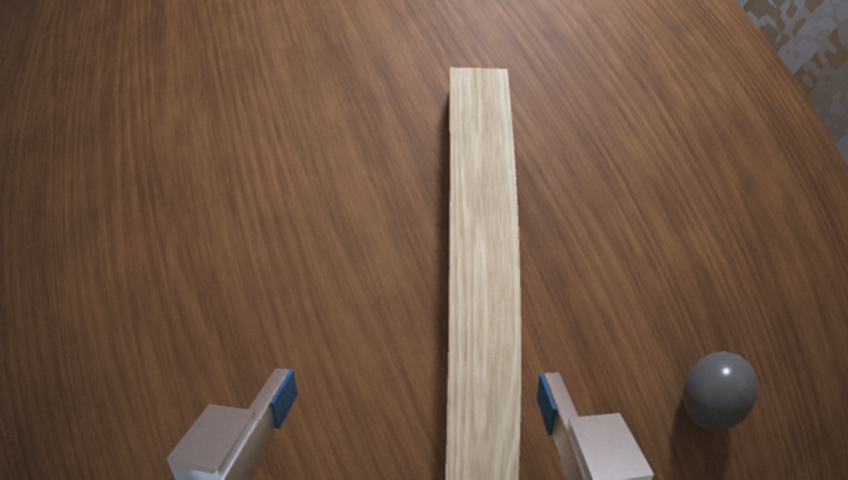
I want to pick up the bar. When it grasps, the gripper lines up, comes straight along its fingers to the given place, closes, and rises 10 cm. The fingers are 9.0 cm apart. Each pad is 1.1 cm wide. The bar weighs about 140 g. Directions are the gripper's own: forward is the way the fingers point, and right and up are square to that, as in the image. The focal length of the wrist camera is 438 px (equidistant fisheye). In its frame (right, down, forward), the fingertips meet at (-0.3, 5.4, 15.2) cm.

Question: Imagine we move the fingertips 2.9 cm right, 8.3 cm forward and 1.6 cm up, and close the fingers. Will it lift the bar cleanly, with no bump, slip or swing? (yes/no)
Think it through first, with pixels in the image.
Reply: Open fingertips: (393, 274) and (562, 273)
Their height above the table: 3.1 cm
Way in: clear.
Between the pads: nothing. They close 0.4 cm short of it.
Answer: no

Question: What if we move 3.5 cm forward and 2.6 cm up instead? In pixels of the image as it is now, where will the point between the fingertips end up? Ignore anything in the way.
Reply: (418, 287)

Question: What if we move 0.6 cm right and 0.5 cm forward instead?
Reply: (430, 380)

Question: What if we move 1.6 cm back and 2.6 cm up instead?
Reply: (409, 346)

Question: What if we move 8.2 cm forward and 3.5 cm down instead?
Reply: (424, 360)
